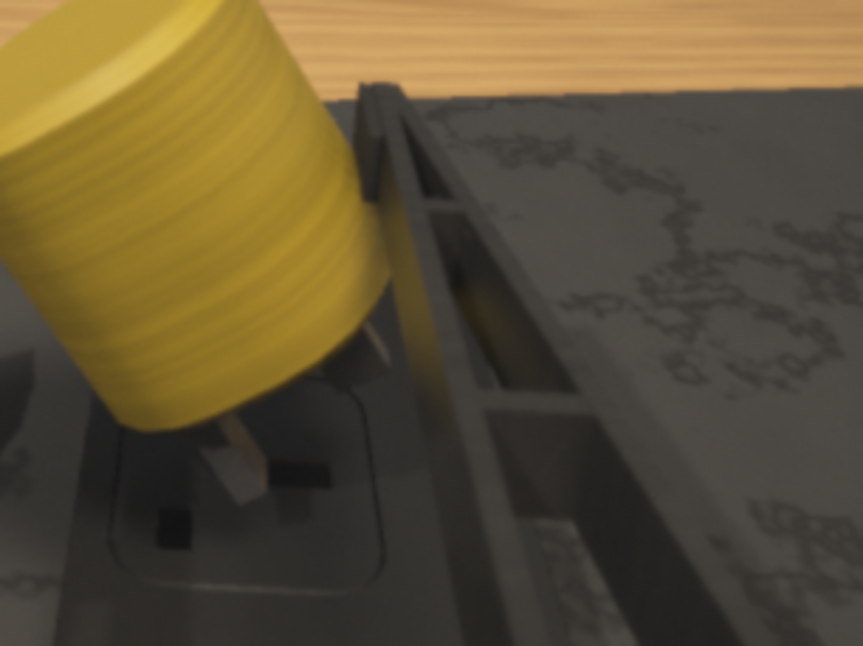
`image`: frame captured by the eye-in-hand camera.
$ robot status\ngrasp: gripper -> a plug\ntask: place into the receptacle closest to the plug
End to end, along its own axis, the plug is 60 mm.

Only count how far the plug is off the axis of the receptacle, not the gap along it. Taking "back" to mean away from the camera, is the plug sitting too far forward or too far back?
too far forward
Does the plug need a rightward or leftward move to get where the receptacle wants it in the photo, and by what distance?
Leftward, 8.7 mm
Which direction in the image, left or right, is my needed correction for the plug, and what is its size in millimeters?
Left, 8.7 mm
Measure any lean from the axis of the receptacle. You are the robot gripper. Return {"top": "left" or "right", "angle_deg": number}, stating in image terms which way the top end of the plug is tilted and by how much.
{"top": "left", "angle_deg": 34}
